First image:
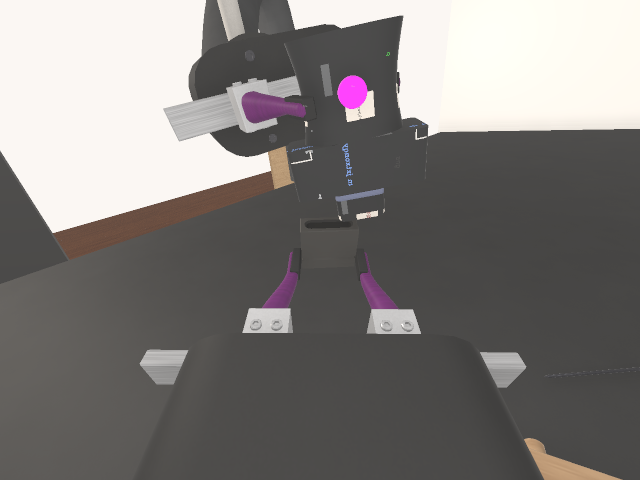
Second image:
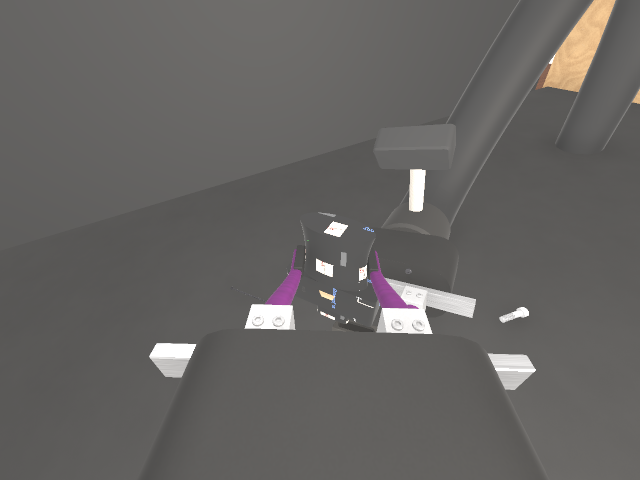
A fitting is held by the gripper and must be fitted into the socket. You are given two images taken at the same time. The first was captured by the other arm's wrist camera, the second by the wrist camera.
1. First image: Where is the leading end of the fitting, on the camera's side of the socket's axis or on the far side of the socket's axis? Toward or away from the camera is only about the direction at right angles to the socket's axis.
Far side
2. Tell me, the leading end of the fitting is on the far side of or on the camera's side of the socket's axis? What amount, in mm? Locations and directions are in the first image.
Far side, 3 mm
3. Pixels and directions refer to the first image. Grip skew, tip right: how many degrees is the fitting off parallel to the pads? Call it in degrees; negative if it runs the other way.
0
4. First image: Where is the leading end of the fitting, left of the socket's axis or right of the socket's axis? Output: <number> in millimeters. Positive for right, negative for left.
17
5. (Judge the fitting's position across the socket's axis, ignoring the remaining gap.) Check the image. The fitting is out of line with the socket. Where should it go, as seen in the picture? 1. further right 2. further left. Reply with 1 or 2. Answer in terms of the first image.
2
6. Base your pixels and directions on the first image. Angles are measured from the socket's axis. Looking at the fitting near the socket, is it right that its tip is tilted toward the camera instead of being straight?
Yes
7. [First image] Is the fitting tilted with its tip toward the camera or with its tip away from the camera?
It's tilted 5° with its tip toward the camera.
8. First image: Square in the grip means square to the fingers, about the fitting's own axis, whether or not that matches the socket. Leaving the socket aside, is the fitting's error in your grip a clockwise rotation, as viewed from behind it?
Yes
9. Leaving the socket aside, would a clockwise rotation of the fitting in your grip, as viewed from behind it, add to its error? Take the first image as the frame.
Yes
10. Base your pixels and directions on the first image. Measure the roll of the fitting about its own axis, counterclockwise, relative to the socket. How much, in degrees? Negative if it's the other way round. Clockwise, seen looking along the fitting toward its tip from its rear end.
-1
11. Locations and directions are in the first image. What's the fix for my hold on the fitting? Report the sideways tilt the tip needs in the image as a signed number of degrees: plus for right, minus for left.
-12°
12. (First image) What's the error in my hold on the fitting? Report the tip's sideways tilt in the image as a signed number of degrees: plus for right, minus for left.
12°
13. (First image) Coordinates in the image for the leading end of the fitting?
[361, 216]
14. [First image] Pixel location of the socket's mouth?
[328, 223]
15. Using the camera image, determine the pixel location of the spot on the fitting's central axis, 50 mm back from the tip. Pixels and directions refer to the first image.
[351, 112]
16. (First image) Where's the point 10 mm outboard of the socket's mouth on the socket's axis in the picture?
[329, 208]
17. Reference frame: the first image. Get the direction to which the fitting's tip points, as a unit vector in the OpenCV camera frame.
[0.18, 0.80, 0.58]
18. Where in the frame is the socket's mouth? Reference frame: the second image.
[355, 327]
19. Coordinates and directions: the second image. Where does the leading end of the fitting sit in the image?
[332, 315]
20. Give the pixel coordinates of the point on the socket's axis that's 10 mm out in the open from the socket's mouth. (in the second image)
[354, 316]
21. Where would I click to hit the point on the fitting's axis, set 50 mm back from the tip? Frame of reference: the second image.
[334, 263]
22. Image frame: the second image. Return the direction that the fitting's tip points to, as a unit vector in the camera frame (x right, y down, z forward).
[0.00, 0.79, 0.62]
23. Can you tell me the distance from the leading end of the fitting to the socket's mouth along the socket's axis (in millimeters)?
4 mm
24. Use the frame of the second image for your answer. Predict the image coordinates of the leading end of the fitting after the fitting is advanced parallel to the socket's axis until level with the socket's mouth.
[333, 320]
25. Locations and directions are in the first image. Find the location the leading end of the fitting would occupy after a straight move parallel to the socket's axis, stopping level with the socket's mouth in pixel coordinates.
[360, 222]
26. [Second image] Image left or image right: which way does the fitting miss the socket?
Image left
